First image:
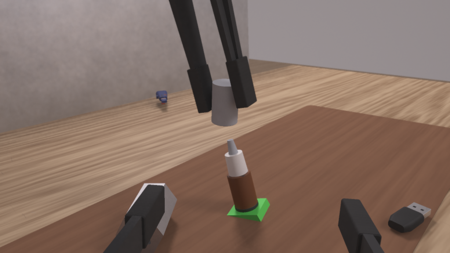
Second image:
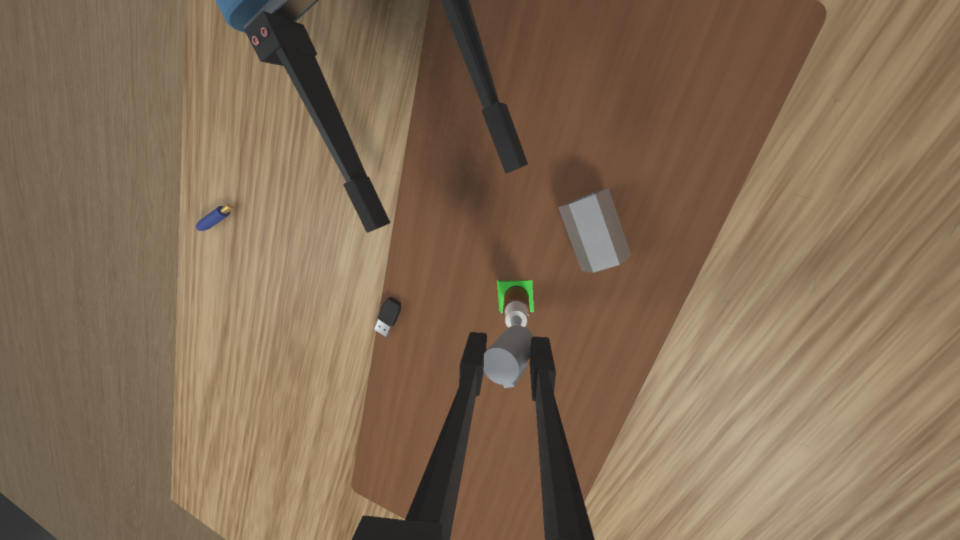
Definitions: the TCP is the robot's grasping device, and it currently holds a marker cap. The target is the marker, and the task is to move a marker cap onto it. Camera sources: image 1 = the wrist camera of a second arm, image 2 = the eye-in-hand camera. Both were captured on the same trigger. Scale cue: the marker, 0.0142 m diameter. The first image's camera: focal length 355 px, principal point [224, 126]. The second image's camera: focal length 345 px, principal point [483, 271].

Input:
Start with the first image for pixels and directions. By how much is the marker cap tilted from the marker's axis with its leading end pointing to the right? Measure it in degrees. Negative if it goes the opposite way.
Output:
-15
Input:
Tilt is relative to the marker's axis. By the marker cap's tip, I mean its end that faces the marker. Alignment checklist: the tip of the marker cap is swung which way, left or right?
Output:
left
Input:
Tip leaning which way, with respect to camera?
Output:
Away from the camera.
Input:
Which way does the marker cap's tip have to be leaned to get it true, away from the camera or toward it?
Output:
Toward
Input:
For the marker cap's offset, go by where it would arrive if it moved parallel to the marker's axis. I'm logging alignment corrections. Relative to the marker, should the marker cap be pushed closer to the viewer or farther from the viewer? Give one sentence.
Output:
It should be pushed closer to the viewer.
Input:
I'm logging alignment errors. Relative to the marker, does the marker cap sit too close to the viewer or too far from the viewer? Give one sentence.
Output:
It sits too far from the viewer.
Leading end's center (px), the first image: [224, 121]
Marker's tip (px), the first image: [230, 139]
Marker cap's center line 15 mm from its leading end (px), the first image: [225, 101]
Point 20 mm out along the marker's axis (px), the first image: [223, 113]
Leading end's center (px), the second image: [519, 341]
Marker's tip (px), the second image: [516, 327]
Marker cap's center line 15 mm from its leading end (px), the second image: [509, 353]
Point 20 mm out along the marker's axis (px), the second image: [515, 344]
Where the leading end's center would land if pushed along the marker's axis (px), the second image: [519, 330]
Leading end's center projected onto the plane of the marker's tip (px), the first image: [228, 139]
